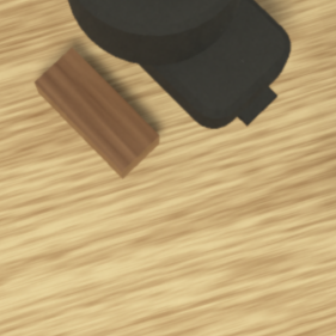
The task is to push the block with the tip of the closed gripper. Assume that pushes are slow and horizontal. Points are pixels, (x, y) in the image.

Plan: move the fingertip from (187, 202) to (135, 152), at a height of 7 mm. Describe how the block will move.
It slides along with almost no turn.
